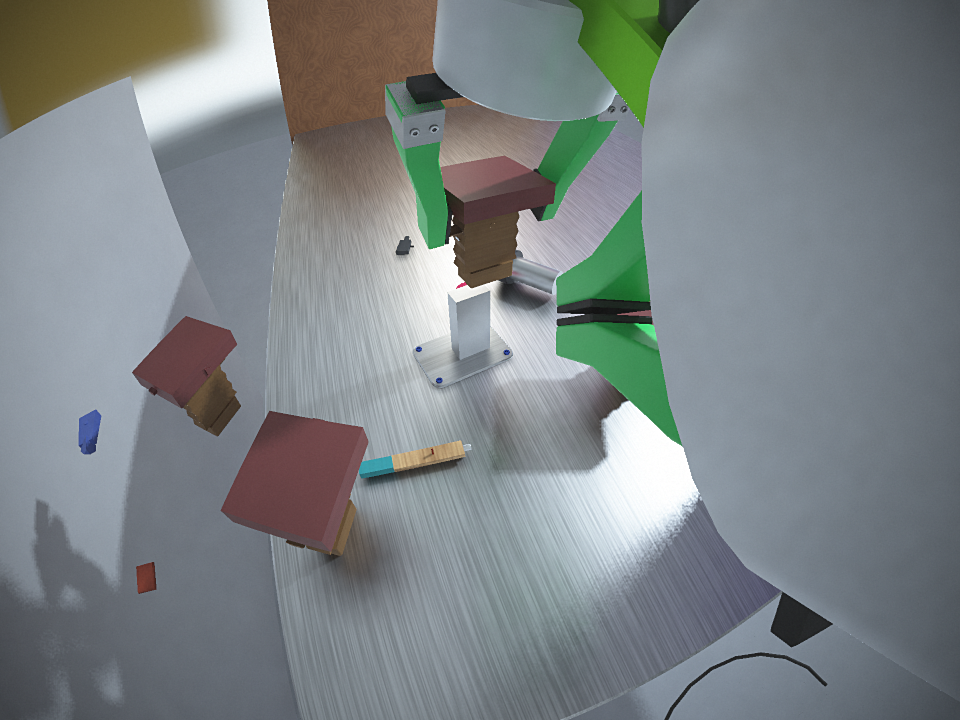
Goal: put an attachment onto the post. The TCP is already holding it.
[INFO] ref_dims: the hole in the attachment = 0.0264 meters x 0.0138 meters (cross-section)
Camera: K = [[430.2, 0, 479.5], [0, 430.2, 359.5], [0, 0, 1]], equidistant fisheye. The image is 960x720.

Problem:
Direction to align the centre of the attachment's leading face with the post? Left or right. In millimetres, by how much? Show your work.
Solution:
Lower end at x=485, y=274, post at x=468, y=291
Gap along the axis ≈ 10.7 mm
Pushed straight on, it lands at x=485, y=287
Its miss has a component of 16.4 px right
Scale that way ≈ 1.49 px/mm
Offset = 16.4 / 1.49 = 11.0 mm
=> left, 11.0 mm
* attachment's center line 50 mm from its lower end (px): x=486, y=206
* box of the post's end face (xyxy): [447, 280, 490, 302]
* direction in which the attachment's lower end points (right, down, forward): [-0.01, 0.70, 0.72]
